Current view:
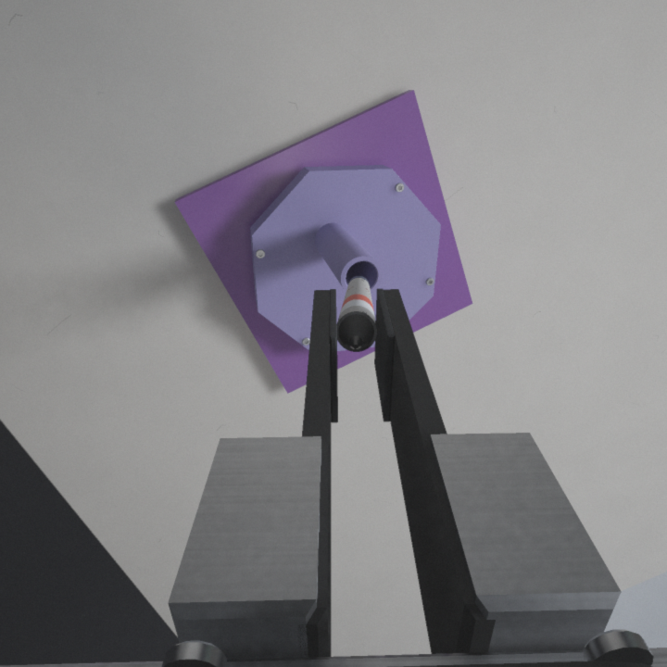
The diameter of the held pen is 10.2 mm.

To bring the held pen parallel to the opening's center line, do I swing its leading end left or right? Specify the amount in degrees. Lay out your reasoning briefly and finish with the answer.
Leading end at (358, 286)
50 mm back along its center line: (358, 299)
If it were straight, that would be at (393, 332)
The difference has a component of 33.5 px left
At about 2.49 px/mm, that's 33.5 / 2.49 = 13.5 mm
Its rear end leans asin(13.5 / 50) = 16° that way, so its leading end points right
Answer: Left, 16 degrees

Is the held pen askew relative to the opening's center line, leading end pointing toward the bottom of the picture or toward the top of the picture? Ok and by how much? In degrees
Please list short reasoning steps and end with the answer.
Leading end at (358, 286)
50 mm back along its center line: (358, 299)
If it were straight, that would be at (393, 332)
The difference has a component of 32.5 px toward the top of the picture
At about 2.35 px/mm, that's 32.5 / 2.35 = 13.8 mm
Its rear end leans asin(13.8 / 50) = 16° that way, so its leading end points toward the bottom of the picture
Answer: Down, 16 degrees

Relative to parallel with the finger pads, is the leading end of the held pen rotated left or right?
Right

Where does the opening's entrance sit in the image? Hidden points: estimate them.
(361, 277)

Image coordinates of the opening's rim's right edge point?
(377, 275)

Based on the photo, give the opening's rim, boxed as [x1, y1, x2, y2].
[345, 261, 377, 292]

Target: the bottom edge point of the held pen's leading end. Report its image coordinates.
(358, 294)

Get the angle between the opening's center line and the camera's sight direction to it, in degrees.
26 degrees

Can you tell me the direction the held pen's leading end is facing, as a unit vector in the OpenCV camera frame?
[0.04, -0.19, 0.98]

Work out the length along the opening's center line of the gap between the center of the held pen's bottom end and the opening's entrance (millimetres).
12.1 mm

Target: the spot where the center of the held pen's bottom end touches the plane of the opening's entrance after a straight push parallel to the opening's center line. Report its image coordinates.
(352, 277)
